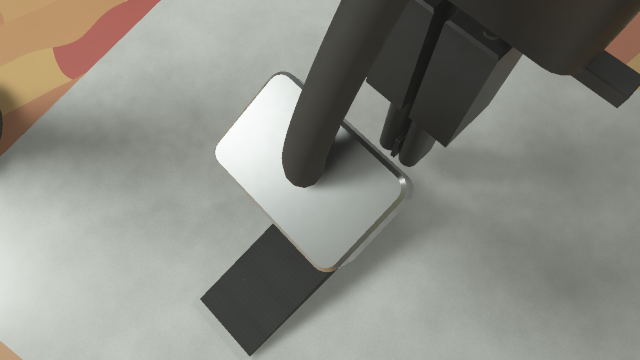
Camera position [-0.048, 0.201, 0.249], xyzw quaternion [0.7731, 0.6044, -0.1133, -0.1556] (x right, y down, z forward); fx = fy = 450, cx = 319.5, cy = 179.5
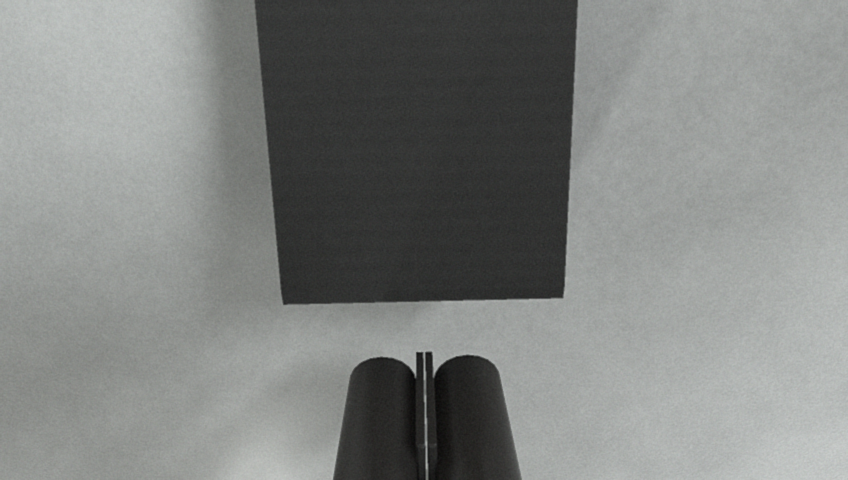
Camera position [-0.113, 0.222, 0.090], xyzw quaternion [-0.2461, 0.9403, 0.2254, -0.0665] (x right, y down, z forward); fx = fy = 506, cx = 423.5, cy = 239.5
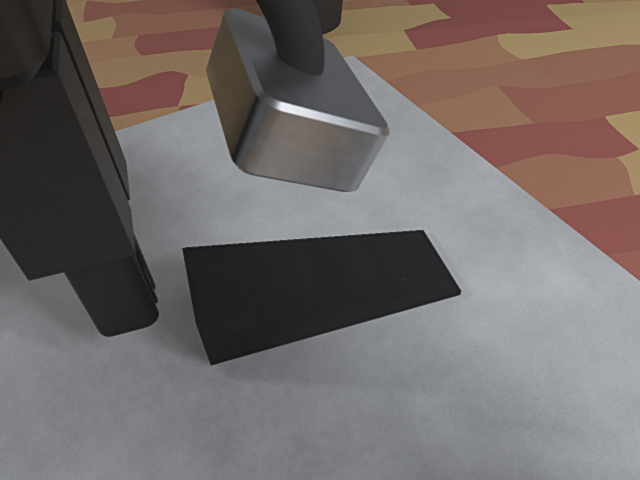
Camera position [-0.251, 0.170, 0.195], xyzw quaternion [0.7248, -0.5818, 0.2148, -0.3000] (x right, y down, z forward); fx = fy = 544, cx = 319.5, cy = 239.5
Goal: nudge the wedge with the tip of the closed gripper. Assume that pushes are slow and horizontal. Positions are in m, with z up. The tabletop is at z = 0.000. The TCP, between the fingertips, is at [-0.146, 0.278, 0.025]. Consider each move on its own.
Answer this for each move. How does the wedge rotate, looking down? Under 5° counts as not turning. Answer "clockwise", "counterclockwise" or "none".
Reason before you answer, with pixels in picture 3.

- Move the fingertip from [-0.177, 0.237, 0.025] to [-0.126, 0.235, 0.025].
Center of mass: [292, 288]
Path: [196, 401] to [249, 286]
Looking along the push, its line passes 0.012 m left of the center of mass.
Pushing on the left turns it clockwise.
Answer: clockwise

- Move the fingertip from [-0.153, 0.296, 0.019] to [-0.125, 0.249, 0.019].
Center of mass: [292, 288]
Path: [83, 321] to [219, 286]
Looking along the push, its line passes 0.004 m left of the center of mass.
That leaves almost no lever to turn it.
Answer: none

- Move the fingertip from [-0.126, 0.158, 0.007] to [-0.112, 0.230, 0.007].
Center of mass: [292, 288]
Path: [437, 343] to [276, 288]
The line of the push goes through the center of mass.
The fingertip meets that side 48° from head-on, so it slides along it, and the force ends up right of the center of mass.
That turns it counterclockwise.
Answer: counterclockwise
